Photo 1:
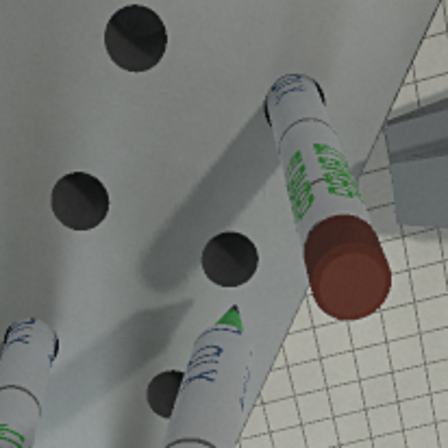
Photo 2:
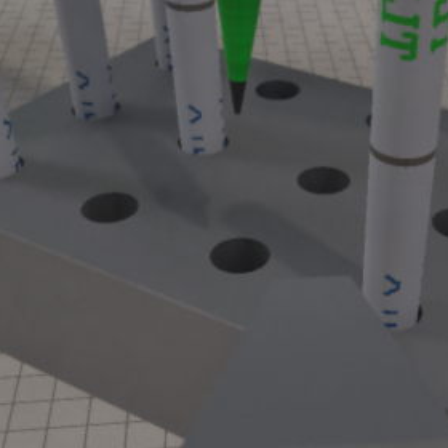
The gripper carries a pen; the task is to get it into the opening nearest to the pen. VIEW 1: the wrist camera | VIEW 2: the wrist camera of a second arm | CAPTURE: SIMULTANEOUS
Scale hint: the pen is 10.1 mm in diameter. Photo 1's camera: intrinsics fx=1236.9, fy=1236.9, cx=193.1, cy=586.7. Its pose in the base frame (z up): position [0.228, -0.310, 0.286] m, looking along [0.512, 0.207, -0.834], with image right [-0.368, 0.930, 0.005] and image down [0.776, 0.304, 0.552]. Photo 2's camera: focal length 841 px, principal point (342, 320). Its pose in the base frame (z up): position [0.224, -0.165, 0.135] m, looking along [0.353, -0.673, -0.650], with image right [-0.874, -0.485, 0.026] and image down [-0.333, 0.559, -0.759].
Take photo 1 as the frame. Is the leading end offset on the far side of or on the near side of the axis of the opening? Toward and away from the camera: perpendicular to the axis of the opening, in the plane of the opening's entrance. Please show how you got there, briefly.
Photo 1: leading end at (234, 307), opening at (229, 259)
Photo 2: leading end at (237, 113), opening at (240, 255)
Let g be the gap along the axis, d the offset away from photo 1's camera, and s the offset to the right in photo 1
s ≈ 0.1 mm
In photo 1 it looks 8.5 mm out along the axis: 0.32 g + 0.95 d = 8.5
In photo 2 it looks 23.9 mm out along the axis: 0.81 g + 0.09 d - 0.58 s = 23.9
Solving: g = 29.7 mm, d = -1.1 mm
Final answer: Near side

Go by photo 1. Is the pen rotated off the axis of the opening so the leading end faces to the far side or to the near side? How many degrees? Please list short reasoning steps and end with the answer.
If it were straight, the pen would be seen about 21° from end-on
It's seen about 19° from end-on
Its tail end leans 21 - 19 = 2° to the near side, so its leading end points to the far side
Final answer: Far side, 2°

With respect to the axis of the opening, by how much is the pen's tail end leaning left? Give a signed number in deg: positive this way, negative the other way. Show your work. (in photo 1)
Leading end at (234, 307)
50 mm back along its center line: (206, 415)
If it were straight, that would be at (245, 429)
The difference has a component of 37.5 px left
At about 6.71 px/mm, that's 37.5 / 6.71 = 5.6 mm
Its tail end leans asin(5.6 / 50) = 6° that way, so its leading end points right
Final answer: 6
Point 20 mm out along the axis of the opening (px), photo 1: (233, 294)
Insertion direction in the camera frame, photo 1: [-0.01, -0.55, 0.83]
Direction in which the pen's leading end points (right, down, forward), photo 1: [0.11, -0.51, 0.85]
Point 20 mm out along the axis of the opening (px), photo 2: (234, 163)
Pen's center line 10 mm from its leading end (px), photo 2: (238, 54)
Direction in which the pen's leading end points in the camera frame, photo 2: [-0.08, 0.82, 0.56]
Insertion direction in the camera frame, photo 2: [-0.03, 0.76, 0.65]
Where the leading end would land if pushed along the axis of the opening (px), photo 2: (245, 255)
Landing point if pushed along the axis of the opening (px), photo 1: (230, 254)

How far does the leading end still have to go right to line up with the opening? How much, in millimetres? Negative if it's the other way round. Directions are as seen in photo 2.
-1.1
